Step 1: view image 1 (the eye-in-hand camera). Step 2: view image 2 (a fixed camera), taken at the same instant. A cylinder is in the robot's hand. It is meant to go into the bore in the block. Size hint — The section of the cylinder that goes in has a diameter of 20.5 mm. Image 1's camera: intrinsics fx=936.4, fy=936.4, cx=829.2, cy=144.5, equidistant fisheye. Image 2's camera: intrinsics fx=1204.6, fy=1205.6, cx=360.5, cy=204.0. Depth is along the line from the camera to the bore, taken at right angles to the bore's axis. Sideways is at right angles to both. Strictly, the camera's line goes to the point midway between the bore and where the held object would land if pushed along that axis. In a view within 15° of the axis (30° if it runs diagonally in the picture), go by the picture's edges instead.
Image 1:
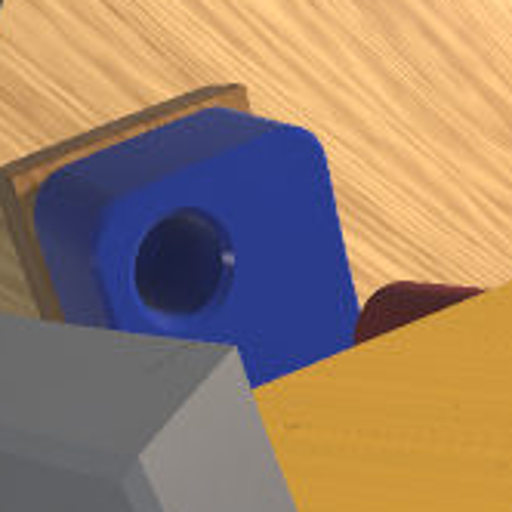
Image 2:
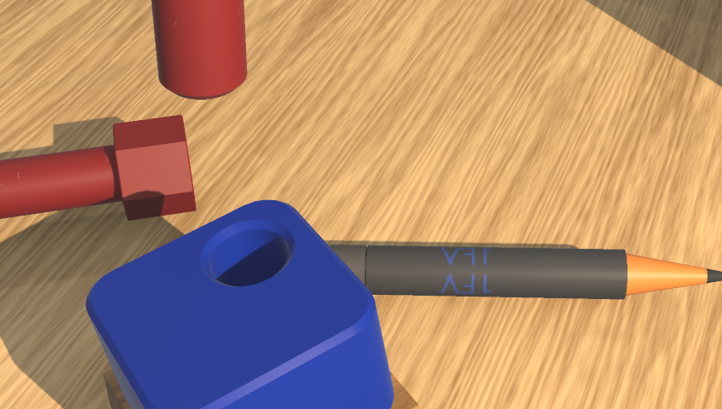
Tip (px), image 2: (203, 81)
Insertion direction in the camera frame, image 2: [0.15, 0.74, 0.65]
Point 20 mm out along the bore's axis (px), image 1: (231, 295)
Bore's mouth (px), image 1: (184, 270)
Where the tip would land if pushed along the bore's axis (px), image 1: (213, 257)
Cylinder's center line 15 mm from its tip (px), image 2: (199, 23)
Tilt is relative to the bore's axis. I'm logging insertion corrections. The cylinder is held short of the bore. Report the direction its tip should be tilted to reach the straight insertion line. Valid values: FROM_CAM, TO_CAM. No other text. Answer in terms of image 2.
FROM_CAM
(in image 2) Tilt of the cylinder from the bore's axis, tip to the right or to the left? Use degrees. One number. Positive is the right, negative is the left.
-11
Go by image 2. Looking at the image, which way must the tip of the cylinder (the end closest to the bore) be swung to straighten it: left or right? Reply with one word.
right
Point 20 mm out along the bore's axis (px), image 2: (231, 196)
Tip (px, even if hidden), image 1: (396, 341)
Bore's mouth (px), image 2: (247, 252)
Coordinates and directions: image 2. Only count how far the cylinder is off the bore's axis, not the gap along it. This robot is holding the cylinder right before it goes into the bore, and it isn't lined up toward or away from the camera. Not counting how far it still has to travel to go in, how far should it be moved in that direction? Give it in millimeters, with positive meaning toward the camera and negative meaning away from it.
-7.6 mm
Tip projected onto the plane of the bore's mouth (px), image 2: (258, 268)
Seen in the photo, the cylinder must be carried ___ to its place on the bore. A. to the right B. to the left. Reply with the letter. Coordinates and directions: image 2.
B
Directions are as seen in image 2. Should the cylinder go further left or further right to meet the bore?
left
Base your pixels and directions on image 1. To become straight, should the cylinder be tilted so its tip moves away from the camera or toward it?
It should be tilted so its tip moves toward the camera.
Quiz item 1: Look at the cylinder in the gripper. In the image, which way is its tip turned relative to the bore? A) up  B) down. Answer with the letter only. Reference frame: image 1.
B
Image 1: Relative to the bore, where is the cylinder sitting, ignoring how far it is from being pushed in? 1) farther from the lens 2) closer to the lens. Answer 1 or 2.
1
